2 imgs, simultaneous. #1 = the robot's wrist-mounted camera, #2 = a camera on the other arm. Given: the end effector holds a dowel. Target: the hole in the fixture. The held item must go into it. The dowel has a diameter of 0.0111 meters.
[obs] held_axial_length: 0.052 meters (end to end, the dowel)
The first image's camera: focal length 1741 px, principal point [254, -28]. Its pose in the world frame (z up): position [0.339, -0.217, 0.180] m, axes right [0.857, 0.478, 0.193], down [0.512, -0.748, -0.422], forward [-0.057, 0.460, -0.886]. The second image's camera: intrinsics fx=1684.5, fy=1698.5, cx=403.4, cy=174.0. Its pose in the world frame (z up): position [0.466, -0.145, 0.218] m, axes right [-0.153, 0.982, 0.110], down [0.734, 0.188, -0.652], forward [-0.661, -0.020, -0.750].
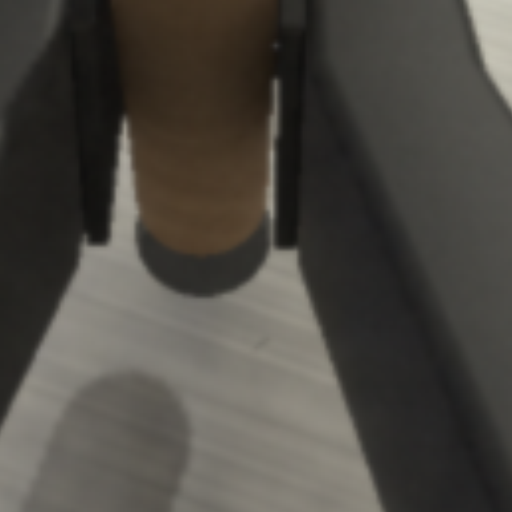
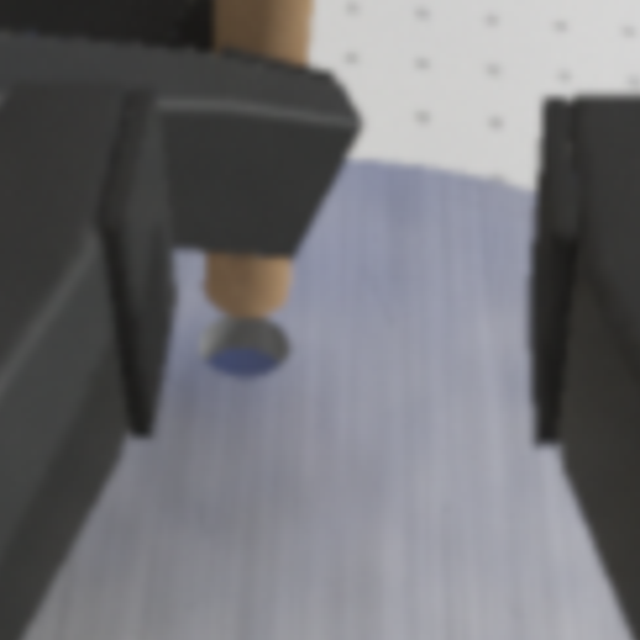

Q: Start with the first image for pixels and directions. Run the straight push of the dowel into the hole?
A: Yes. It's lined up and straight, so slide it straight in.
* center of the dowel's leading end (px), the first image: [201, 191]
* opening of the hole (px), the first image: [203, 231]
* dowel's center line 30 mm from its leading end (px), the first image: [196, 25]
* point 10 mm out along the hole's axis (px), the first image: [202, 187]
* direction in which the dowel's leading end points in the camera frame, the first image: [-0.01, 0.49, 0.87]
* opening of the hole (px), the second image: [244, 344]
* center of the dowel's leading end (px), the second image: [246, 288]
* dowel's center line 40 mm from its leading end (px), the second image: [263, 26]
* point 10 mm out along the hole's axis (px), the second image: [248, 288]
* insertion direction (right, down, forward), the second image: [-0.11, 0.79, 0.61]
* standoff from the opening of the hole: 10.0 mm
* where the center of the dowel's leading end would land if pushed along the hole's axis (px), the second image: [242, 345]
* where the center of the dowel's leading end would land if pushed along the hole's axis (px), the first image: [203, 235]

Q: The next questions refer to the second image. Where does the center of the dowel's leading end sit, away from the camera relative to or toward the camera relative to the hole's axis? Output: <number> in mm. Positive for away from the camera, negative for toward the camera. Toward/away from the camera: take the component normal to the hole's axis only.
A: -0.1
